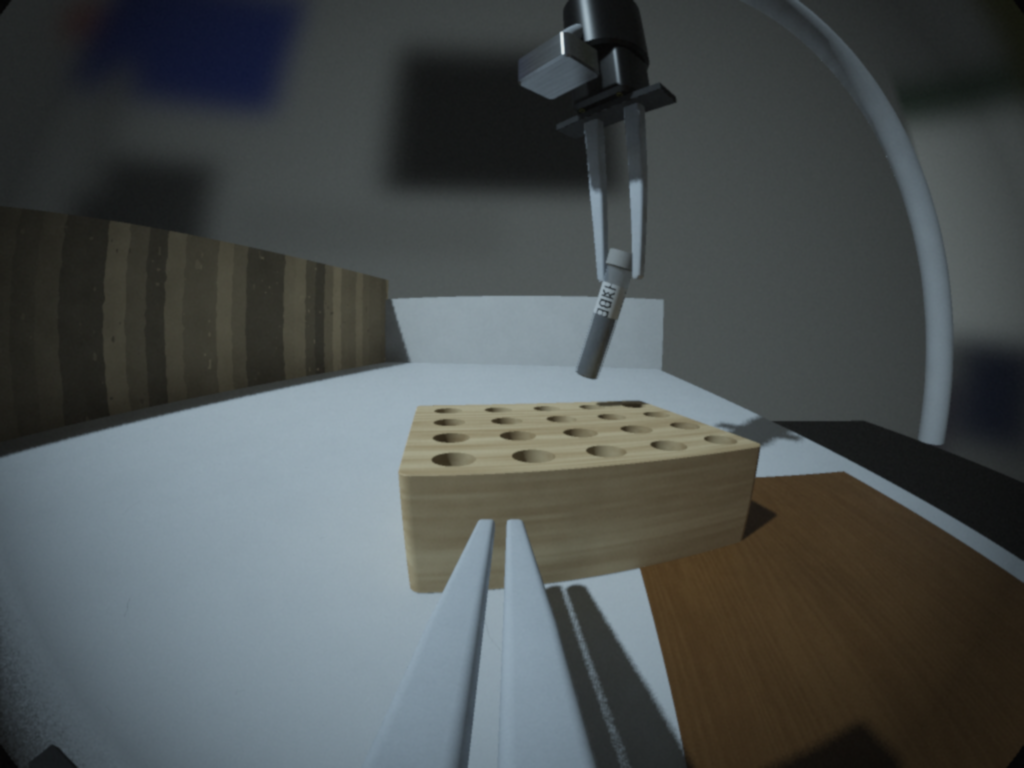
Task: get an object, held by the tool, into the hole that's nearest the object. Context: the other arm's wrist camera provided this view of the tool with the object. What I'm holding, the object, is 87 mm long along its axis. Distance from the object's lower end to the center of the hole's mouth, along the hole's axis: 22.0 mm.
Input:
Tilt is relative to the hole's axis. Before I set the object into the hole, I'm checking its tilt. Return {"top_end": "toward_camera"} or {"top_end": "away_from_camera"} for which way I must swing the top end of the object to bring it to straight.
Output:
{"top_end": "away_from_camera"}
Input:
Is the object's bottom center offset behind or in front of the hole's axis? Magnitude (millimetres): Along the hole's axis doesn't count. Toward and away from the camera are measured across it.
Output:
Hard to tell from this view: somewhere between 7 mm in front and 9 mm behind. A closer look or another angle would help.
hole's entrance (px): [591, 407]
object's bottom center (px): [586, 375]
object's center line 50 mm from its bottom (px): [609, 305]
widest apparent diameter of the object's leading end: 22 px
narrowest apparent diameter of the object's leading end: 5 px
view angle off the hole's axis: 79°
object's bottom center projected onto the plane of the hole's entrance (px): [585, 406]
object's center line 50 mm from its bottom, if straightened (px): [587, 302]
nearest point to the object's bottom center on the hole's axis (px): [593, 375]
